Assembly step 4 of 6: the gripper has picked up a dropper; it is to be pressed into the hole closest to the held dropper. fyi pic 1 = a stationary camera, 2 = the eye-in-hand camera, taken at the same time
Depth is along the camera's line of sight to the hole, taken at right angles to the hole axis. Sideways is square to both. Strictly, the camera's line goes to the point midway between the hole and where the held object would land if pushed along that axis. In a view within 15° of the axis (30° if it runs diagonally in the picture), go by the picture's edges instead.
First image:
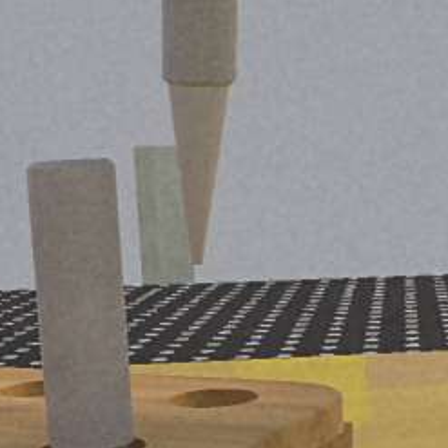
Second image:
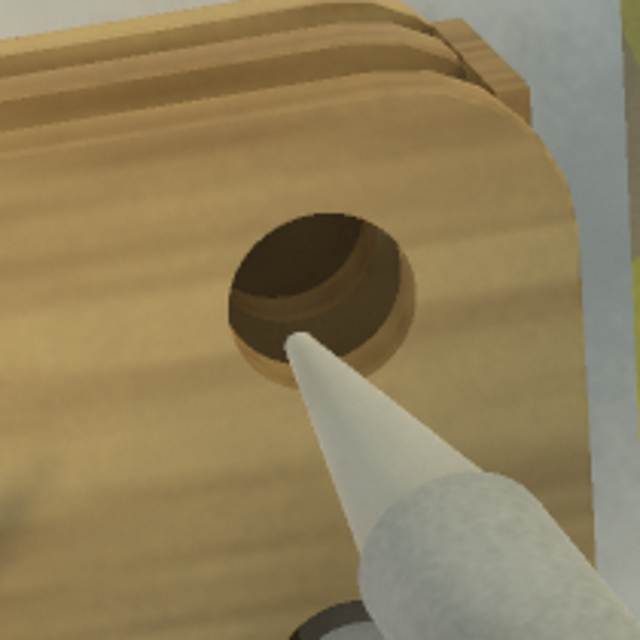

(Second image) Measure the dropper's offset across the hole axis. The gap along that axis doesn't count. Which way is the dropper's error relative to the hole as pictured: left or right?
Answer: Left

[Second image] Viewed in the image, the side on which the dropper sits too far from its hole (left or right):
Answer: Left

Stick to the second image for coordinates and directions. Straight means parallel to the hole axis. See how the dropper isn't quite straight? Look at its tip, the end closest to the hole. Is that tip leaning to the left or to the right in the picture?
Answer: Left

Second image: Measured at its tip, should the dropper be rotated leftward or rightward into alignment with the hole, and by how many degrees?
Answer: Rightward, 6°

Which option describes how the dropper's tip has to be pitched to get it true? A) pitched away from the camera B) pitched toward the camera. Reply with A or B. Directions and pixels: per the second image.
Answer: A

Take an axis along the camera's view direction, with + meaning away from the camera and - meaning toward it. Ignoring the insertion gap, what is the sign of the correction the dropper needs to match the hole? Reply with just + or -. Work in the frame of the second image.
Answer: +

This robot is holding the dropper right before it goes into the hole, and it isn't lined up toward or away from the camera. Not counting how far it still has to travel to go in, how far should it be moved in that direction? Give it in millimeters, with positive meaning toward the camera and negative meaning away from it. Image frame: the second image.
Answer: -8 mm

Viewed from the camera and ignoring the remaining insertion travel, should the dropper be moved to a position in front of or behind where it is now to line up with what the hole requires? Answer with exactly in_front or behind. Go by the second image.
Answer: behind
